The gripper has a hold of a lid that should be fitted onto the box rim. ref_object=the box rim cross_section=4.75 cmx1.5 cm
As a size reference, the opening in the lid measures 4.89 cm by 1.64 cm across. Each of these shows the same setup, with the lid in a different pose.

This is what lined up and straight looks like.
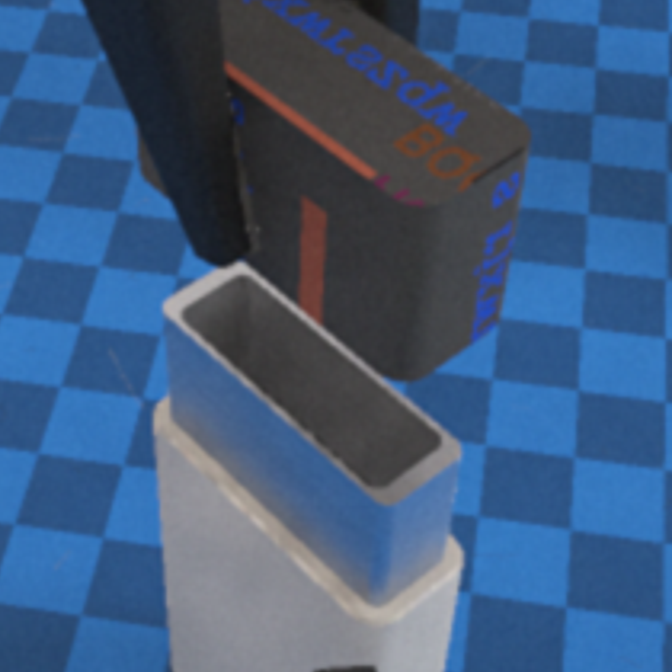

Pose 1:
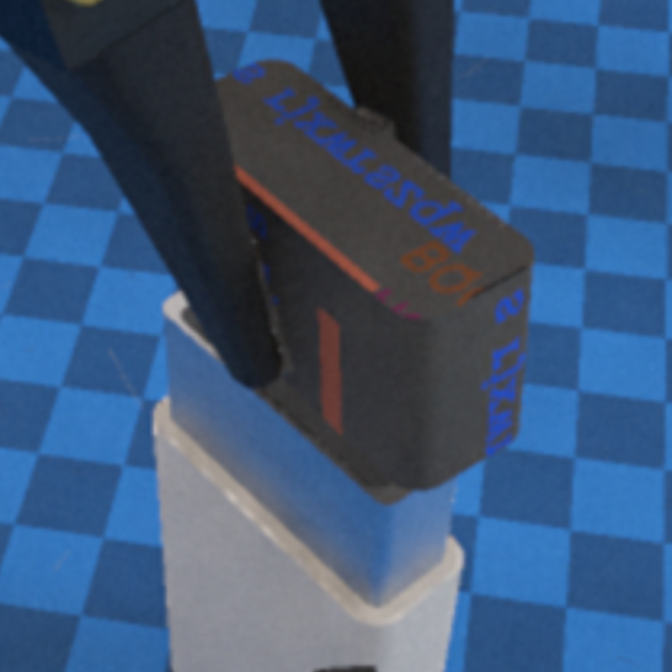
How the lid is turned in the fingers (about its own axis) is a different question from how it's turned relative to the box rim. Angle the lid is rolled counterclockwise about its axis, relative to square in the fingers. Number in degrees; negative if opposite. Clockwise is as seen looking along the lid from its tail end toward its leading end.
-5
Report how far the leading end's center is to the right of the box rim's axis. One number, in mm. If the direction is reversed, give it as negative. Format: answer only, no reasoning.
+5
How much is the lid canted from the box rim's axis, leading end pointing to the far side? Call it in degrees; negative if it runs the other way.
-4
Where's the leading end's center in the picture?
(343, 349)
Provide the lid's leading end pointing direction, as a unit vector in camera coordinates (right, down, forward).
[0.07, 0.72, 0.70]

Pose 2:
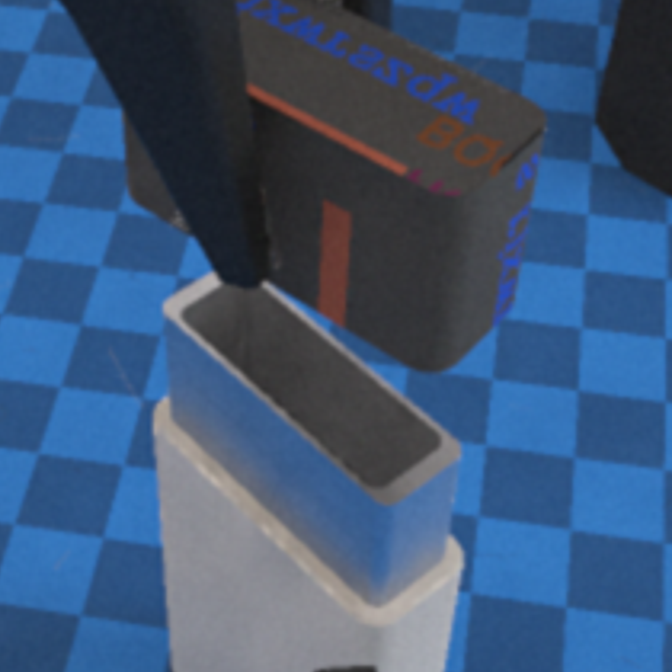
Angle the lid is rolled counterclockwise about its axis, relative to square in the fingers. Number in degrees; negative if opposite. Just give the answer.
-7
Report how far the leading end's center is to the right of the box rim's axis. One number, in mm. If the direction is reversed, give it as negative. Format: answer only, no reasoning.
0
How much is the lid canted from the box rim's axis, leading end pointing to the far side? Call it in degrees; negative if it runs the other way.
-1
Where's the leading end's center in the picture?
(314, 242)
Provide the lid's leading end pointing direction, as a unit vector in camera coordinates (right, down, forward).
[0.01, 0.67, 0.74]

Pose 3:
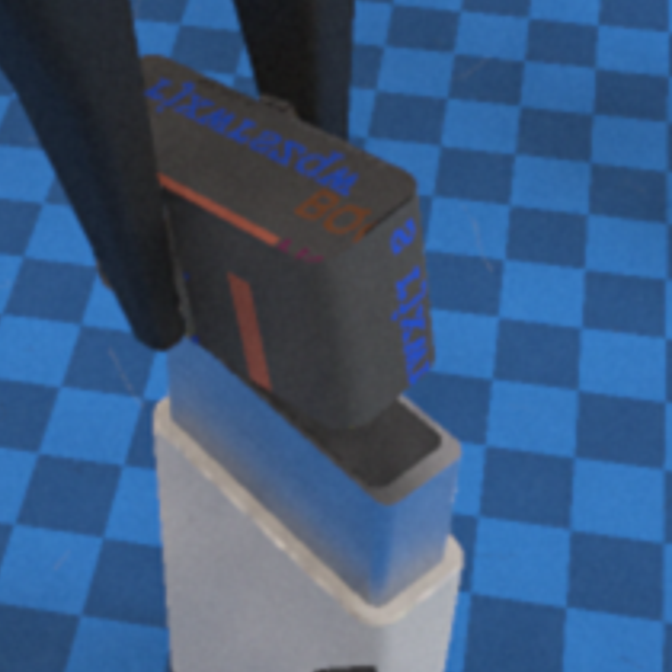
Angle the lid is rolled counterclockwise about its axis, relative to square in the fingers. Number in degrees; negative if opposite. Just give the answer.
+3
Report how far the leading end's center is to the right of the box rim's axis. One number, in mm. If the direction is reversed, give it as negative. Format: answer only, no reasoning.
-7
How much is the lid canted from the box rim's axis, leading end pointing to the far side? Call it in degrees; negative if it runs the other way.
-5
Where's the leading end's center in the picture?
(259, 314)
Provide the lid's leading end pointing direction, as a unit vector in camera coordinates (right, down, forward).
[0.17, 0.71, 0.68]

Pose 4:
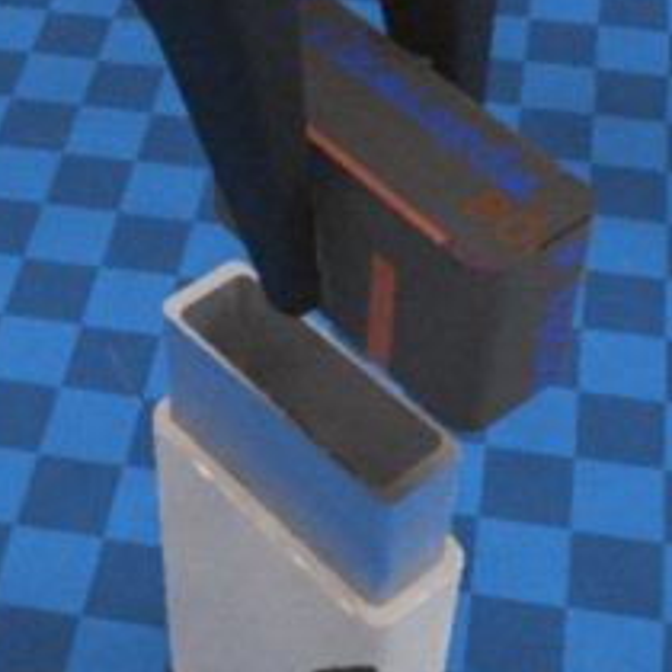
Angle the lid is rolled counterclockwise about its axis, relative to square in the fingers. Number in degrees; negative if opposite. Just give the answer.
-3
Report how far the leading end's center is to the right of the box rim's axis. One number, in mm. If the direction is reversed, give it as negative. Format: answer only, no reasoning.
+9
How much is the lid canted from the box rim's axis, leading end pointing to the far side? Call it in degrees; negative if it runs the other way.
+1
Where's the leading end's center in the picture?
(380, 285)
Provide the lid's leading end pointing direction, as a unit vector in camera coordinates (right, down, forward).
[0.02, 0.65, 0.76]

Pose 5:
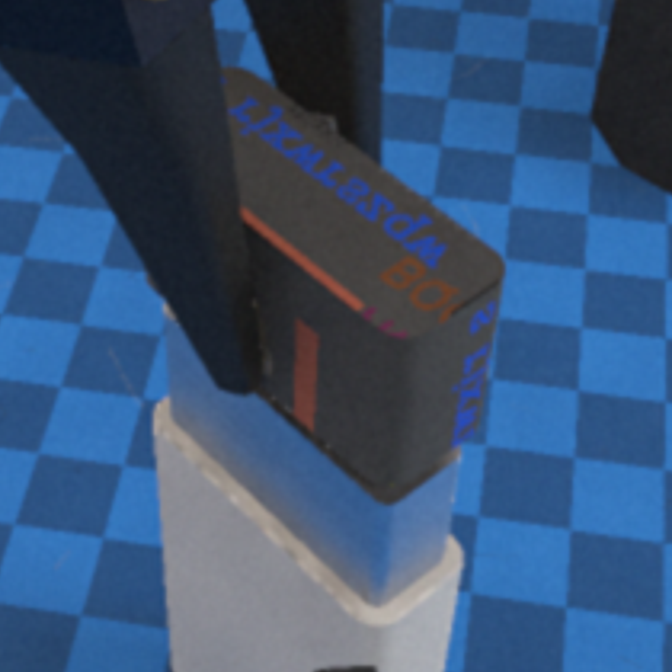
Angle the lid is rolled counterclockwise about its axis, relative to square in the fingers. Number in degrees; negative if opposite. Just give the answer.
-17
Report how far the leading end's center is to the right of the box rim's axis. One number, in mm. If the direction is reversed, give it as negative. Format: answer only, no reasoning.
0
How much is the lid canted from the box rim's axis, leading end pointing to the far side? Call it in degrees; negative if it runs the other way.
0
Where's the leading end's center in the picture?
(305, 344)
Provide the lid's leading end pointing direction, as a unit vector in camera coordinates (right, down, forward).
[0.01, 0.66, 0.75]

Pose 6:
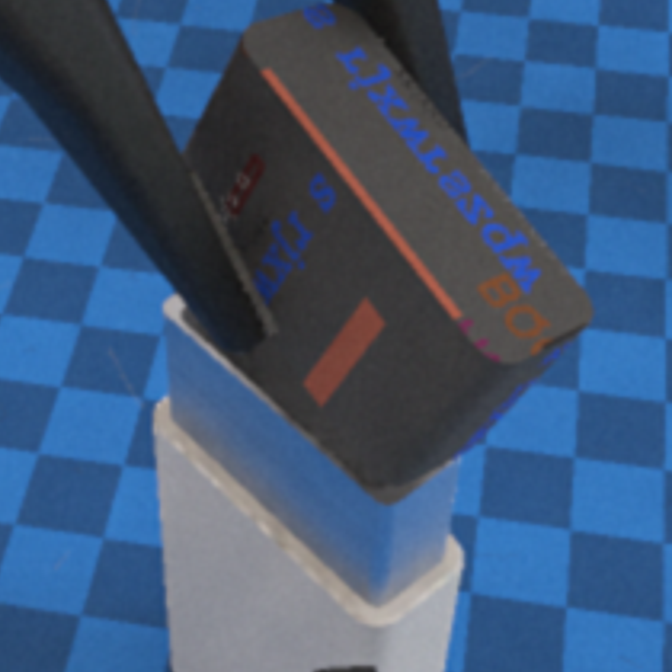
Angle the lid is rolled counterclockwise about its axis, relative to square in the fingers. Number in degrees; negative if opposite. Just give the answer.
-6
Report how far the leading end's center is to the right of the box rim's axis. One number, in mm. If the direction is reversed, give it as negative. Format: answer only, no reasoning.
+1
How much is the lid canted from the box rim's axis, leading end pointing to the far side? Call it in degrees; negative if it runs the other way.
+5
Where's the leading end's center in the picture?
(319, 309)
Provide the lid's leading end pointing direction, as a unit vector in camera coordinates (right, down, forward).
[-0.34, 0.54, 0.77]
